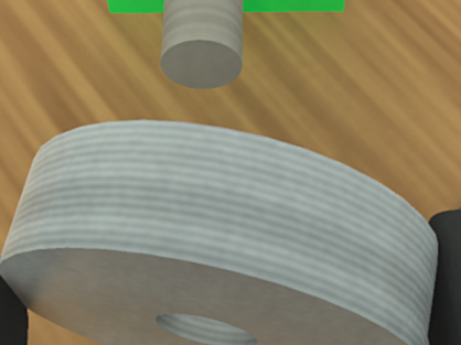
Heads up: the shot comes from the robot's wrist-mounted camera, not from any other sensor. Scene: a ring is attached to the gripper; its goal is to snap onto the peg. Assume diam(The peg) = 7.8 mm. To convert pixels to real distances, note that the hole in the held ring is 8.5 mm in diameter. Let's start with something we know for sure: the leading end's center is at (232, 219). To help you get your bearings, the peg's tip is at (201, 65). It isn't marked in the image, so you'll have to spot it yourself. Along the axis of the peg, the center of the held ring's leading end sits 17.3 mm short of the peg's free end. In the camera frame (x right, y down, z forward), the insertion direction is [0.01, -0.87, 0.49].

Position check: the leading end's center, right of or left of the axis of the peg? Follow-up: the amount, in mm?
right, 3.1 mm
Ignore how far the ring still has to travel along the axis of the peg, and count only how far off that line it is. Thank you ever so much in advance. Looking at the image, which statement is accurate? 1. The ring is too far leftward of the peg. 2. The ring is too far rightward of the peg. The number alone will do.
2
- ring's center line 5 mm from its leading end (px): (219, 274)
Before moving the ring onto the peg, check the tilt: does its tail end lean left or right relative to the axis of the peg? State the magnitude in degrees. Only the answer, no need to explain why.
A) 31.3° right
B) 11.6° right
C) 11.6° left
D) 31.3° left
C
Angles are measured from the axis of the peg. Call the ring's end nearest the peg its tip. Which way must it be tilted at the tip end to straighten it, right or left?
left
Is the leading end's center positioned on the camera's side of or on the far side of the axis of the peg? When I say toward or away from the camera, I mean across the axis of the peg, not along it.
camera's side
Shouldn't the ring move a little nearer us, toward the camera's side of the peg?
No
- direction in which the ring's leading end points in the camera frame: [0.22, -0.89, 0.39]
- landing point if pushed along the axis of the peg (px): (234, 56)
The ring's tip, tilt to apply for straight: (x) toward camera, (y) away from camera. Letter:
y
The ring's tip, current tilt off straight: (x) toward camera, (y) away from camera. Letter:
x
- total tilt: 13.1°
